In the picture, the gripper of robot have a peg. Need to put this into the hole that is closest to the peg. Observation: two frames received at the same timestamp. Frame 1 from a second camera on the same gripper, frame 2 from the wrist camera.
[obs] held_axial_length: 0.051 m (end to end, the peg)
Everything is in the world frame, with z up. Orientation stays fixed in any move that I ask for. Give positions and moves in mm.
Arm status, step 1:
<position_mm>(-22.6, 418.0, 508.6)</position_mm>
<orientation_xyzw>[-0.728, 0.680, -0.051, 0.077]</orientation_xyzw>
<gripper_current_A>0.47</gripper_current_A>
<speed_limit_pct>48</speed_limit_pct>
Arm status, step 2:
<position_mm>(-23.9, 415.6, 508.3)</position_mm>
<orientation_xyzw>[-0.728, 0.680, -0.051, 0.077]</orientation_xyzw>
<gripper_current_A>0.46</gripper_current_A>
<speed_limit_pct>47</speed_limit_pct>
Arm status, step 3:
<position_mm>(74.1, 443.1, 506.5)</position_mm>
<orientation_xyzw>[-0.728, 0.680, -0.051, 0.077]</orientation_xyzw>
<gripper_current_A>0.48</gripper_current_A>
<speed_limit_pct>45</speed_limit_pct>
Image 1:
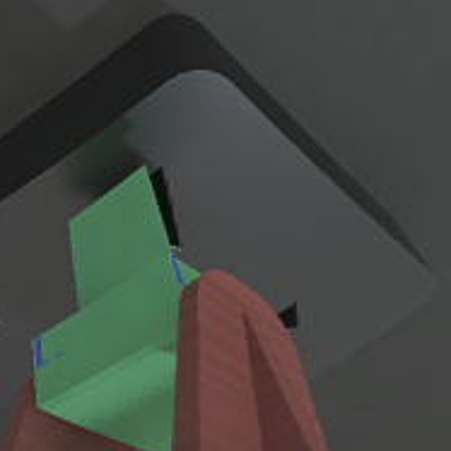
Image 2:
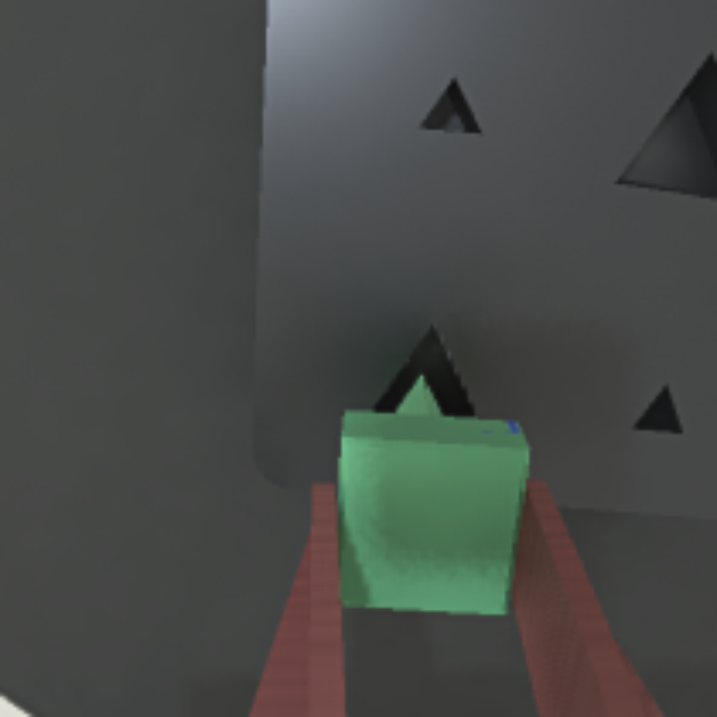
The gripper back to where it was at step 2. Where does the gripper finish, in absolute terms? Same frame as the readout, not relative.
(-23.9, 415.6, 508.3)
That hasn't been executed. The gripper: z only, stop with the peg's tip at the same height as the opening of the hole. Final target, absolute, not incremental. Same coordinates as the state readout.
(74.1, 443.1, 502.9)
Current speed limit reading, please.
45%
